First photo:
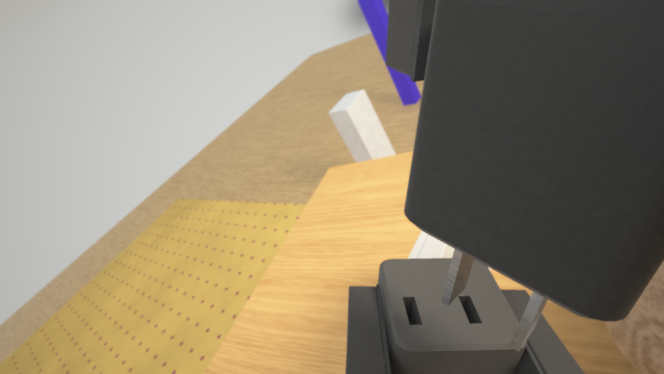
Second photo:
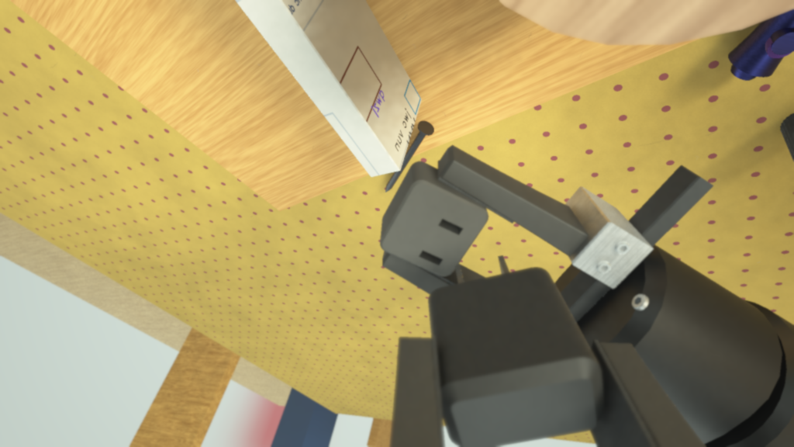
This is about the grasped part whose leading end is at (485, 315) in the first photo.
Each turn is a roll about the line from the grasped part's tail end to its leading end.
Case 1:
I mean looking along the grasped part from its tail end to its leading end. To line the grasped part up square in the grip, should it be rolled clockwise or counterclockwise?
Clockwise
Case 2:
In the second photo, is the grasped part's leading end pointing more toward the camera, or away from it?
Away
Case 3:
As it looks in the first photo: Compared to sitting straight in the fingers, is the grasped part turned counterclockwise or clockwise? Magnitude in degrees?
Counterclockwise, 17°
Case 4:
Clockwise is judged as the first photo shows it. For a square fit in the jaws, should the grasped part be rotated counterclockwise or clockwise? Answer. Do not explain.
Clockwise
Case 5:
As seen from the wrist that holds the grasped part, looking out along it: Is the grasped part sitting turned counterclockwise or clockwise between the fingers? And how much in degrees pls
Counterclockwise, 17°
